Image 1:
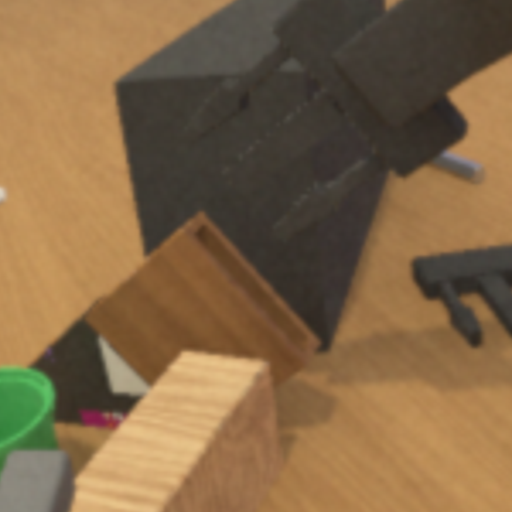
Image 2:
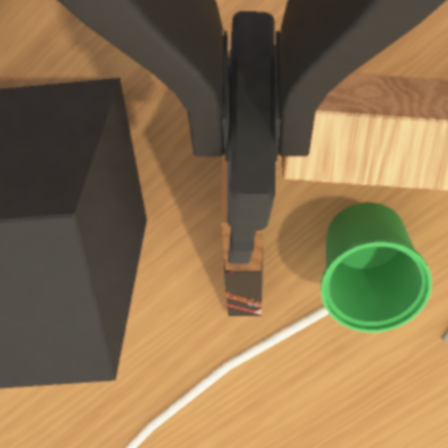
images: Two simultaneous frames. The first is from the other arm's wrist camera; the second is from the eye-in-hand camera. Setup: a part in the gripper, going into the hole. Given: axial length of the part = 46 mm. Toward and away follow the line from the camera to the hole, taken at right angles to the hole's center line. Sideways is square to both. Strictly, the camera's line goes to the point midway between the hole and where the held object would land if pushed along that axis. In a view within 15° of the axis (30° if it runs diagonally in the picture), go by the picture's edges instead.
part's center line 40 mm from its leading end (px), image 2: [251, 115]
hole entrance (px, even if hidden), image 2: [242, 149]
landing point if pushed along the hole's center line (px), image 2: [240, 223]
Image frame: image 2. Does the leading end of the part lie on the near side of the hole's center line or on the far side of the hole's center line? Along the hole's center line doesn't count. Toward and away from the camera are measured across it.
near side
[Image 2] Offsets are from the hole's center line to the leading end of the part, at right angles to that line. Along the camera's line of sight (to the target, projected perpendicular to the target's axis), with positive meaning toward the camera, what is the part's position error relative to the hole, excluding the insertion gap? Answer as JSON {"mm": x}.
{"mm": 20}
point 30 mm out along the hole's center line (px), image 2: [241, 87]
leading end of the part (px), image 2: [239, 200]
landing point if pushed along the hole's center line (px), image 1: [192, 219]
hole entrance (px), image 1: [253, 288]
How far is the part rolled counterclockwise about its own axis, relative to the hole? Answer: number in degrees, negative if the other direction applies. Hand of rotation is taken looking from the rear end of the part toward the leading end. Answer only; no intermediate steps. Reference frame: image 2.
0
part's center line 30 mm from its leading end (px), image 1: [341, 98]
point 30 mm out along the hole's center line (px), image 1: [355, 214]
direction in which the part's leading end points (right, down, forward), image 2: [-0.06, 0.29, 0.95]
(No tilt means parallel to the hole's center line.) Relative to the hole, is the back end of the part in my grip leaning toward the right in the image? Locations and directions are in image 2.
Yes
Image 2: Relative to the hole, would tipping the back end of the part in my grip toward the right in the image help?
No
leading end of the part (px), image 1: [237, 182]
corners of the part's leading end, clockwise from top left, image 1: [181, 130], [192, 122], [290, 232], [282, 243]
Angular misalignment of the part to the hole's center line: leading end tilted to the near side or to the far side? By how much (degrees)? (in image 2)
0°
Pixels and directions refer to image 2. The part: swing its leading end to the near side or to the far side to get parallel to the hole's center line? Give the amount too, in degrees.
0°
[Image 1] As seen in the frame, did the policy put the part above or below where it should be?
Above
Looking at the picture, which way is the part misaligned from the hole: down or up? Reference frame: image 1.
Up
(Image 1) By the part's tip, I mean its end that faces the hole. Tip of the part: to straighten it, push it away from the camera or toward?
Toward
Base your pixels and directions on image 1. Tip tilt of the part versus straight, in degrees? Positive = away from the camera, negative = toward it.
+4°
